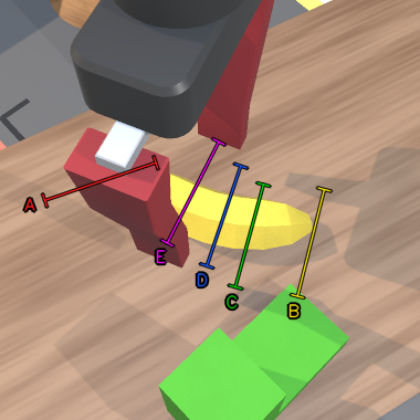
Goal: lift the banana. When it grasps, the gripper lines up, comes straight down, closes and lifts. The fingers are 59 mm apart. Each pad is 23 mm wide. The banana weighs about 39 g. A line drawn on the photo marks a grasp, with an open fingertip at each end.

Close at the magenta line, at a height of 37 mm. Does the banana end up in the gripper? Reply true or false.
false
